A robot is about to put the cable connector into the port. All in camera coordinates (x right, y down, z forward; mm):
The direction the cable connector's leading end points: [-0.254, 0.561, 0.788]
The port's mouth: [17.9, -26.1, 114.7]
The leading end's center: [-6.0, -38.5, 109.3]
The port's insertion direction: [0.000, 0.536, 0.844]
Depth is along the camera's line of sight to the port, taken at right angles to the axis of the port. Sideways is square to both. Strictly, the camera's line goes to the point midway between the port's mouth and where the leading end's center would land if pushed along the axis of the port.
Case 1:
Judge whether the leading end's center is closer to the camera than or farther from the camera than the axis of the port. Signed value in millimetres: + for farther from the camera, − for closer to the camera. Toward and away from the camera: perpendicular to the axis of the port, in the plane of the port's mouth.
+5.9
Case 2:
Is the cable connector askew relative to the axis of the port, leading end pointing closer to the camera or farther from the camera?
closer
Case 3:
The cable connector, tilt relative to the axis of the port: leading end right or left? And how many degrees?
14.4° left
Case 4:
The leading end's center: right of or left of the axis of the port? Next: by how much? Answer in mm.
24.4 mm left
